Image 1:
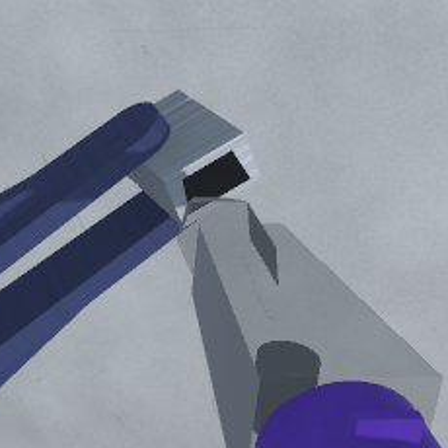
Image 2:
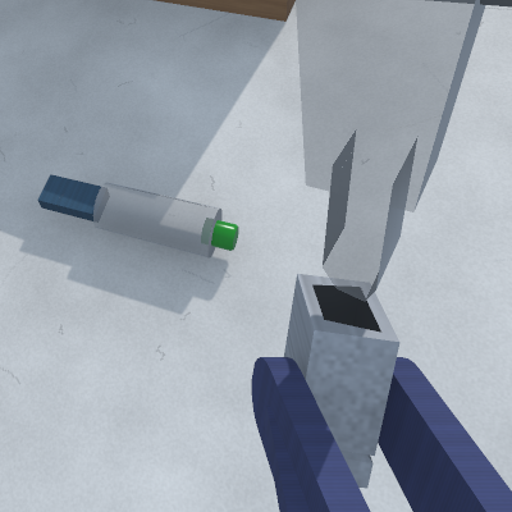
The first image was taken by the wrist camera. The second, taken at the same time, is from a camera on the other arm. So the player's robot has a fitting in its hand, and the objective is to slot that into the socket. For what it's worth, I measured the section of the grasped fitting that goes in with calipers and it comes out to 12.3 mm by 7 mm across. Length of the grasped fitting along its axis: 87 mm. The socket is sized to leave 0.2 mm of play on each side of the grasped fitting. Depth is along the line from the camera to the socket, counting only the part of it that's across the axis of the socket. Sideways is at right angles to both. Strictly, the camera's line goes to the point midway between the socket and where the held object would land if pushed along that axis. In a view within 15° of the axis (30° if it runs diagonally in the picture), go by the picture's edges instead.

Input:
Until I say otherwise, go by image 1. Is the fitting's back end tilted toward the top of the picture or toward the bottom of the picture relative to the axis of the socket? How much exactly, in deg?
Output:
Down, 10°
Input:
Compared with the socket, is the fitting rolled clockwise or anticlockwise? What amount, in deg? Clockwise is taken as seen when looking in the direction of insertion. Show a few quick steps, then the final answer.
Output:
Across its tip, its midline runs from (188, 208) to (228, 207)
Matched to the socket, that would run from (189, 215) to (226, 200)
So it's rolled about 26° clockwise
So: Clockwise, 26°
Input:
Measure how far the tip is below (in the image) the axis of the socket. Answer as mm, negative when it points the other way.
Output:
+4.2
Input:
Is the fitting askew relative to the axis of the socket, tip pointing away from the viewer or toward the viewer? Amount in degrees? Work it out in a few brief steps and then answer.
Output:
Tip at (208, 208)
50 mm back along its center line: (300, 379)
If it were straight, that would be at (401, 368)
The difference has a component of 53.8 px toward the viewer
At about 5.58 px/mm, that's 53.8 / 5.58 = 9.6 mm
Its back end leans asin(9.6 / 50) = 11° that way, so its tip points away from the viewer
So: Away, 11°
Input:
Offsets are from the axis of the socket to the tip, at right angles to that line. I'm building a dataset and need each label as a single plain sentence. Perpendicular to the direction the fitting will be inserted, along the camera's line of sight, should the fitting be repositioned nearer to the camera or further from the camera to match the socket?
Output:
It should be repositioned further from the camera.
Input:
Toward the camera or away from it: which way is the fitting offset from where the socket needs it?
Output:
Toward
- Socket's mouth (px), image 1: (213, 180)
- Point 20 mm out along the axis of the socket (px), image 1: (275, 228)
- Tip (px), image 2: (356, 281)
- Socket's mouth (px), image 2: (343, 304)
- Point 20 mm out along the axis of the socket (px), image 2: (367, 179)
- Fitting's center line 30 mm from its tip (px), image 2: (383, 87)
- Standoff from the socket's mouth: 6.4 mm
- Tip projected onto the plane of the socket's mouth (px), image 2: (349, 321)
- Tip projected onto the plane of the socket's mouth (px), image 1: (190, 193)
